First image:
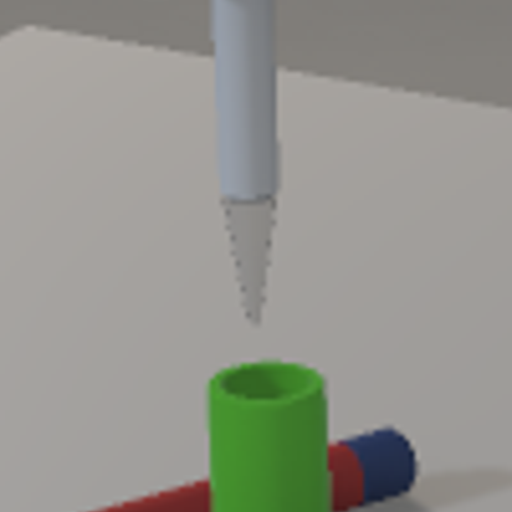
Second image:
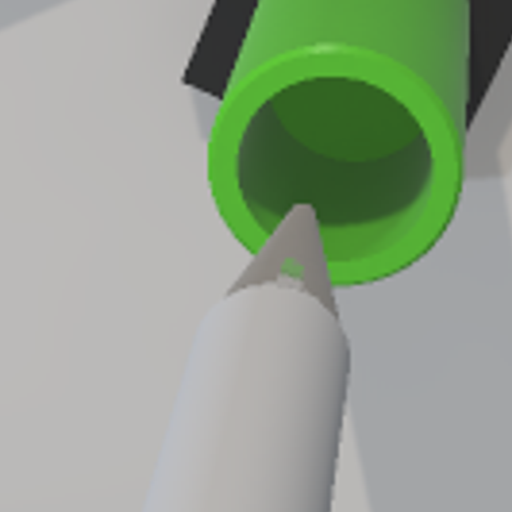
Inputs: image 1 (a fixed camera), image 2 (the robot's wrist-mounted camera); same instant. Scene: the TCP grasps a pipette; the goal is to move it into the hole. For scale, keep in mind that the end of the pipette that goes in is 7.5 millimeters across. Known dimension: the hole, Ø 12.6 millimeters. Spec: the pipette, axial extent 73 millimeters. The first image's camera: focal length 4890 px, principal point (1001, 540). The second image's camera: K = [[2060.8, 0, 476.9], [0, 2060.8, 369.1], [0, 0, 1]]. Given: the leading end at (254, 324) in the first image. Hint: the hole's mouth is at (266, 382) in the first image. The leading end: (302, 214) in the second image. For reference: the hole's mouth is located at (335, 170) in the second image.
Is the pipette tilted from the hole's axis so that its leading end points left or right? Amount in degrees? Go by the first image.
0 deg

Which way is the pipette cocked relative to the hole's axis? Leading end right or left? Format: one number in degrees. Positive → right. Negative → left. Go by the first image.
0
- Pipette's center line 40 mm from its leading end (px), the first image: (244, 48)
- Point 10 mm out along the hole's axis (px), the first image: (263, 315)
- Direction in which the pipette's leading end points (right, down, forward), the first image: [-0.03, 0.92, 0.40]
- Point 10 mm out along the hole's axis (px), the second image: (323, 229)
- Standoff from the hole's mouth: 9 mm
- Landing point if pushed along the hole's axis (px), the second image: (314, 164)
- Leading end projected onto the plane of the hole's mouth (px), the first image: (256, 382)
